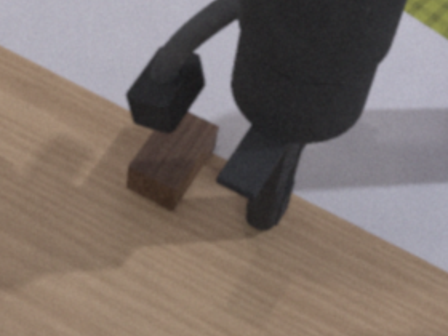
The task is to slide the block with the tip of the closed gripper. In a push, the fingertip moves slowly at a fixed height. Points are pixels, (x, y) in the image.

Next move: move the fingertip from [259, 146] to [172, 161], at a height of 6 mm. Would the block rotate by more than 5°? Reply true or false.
true
